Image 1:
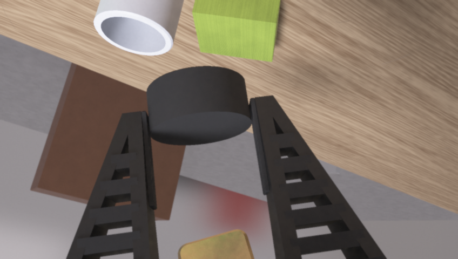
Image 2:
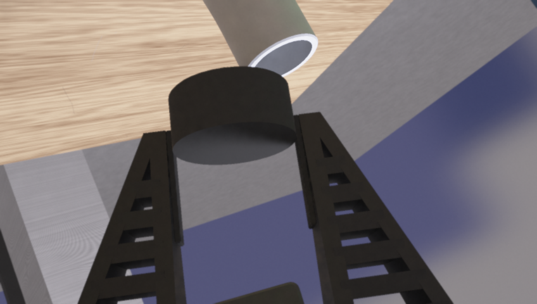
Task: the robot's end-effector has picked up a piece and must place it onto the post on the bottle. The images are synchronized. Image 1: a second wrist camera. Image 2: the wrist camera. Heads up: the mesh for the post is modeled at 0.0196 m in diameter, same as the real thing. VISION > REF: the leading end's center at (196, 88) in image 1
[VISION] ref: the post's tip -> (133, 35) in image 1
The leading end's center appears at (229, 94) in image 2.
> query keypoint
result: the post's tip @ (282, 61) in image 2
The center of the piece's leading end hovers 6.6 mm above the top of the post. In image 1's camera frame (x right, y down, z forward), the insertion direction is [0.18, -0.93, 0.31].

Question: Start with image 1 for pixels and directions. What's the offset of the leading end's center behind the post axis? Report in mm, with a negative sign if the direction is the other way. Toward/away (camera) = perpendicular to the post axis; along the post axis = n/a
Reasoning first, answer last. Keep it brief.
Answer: Image 1: leading end at (196, 88), post at (133, 35)
Image 2: leading end at (229, 94), post at (282, 61)
Let g be the gap along the axis, d the offset away from image 1's camera, and s the offset to the right in image 1
s ≈ 18.3 mm
In image 1 it looks 7.8 mm out along the axis: 0.89 g + 0.46 d - 0.04 s = 7.8
In image 2 it looks 0.6 mm out along the axis: 0.92 g - 0.34 d - 0.18 s = 0.6
Solving: g = 6.5 mm, d = 6.0 mm
Answer: 6.0

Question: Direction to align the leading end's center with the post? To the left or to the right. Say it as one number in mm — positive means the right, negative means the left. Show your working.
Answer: Leading end at (196, 88), post at (133, 35)
Gap along the axis ≈ 6.6 mm
Pushed straight on, it lands at (201, 65)
Its miss has a component of 72.9 px to the right
Scale that way ≈ 3.98 px/mm
Offset = 72.9 / 3.98 = 18.3 mm
Answer: -18.3

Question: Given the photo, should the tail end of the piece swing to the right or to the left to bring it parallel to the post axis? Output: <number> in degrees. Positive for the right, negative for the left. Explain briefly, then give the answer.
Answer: Leading end at (196, 88)
10 mm back along its center line: (200, 124)
If it were straight, that would be at (188, 123)
The difference has a component of 12.0 px to the right
At about 3.94 px/mm, that's 12.0 / 3.94 = 3.0 mm
Its tail end leans asin(3.0 / 10) = 17° that way, so its leading end points to the left
Answer: -17
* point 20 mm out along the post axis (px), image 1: (112, 110)
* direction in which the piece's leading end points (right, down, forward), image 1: [-0.13, -0.95, 0.30]
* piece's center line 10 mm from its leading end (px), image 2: (234, 138)
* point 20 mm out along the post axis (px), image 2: (321, 132)
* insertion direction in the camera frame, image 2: [-0.44, -0.86, 0.25]
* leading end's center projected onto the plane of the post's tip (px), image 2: (216, 69)

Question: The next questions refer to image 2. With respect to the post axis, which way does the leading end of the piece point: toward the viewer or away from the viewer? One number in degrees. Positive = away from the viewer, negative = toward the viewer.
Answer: 5

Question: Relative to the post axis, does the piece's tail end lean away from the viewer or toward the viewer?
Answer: toward
